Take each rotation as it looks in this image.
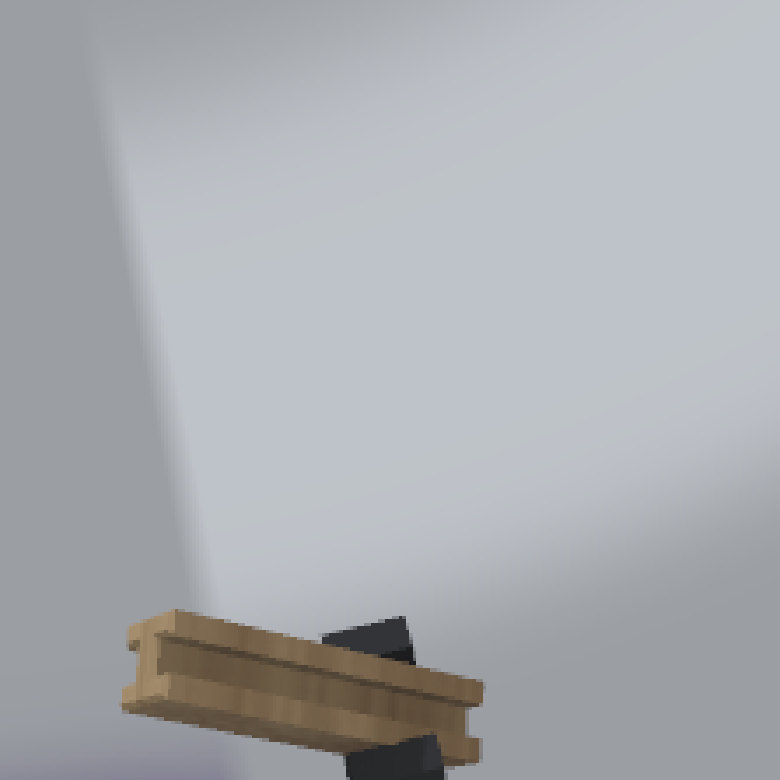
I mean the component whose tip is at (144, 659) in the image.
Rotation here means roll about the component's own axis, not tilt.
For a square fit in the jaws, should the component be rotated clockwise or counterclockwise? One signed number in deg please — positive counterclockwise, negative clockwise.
25
